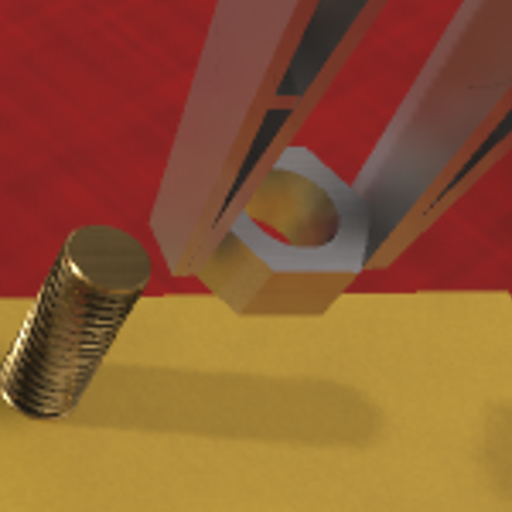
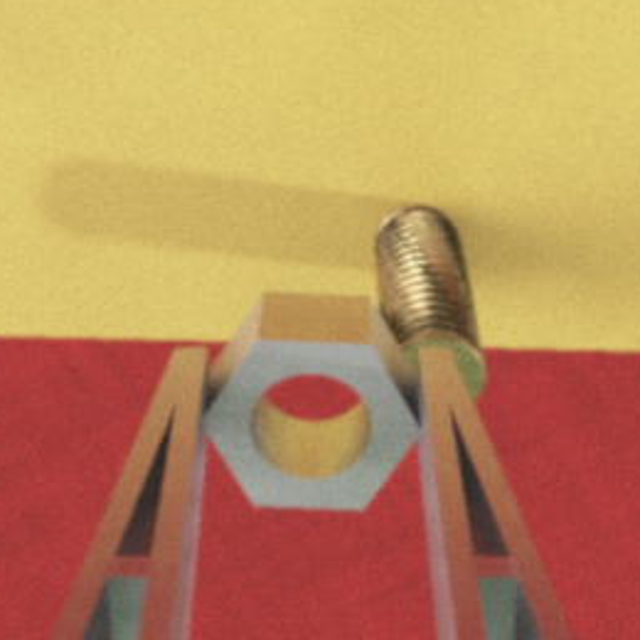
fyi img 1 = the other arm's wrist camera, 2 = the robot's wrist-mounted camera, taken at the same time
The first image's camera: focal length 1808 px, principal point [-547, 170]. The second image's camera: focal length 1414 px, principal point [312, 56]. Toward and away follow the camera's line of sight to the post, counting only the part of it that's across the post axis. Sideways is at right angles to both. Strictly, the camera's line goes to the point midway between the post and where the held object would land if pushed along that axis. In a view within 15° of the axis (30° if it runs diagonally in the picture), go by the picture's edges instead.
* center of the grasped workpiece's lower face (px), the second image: [313, 372]
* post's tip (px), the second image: [435, 379]
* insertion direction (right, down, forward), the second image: [0.00, -0.38, 0.92]
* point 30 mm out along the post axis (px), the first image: [211, 68]
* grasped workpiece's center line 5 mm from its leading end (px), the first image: [274, 227]
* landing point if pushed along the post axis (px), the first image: [227, 294]

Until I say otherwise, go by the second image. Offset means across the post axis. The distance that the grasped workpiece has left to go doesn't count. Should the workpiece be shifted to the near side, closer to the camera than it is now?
No

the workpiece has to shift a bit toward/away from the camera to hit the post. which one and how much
away, 6.7 mm
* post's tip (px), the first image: [109, 256]
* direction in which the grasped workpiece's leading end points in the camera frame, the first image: [-0.10, 0.61, 0.79]
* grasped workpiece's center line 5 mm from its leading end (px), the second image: [312, 403]

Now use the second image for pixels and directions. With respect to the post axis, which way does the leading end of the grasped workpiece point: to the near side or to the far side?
far side

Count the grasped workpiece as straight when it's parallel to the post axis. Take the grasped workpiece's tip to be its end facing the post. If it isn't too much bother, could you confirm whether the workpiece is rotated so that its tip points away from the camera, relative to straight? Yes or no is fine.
Yes
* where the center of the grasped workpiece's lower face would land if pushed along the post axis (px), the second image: [313, 327]
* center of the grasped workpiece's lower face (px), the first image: [253, 254]
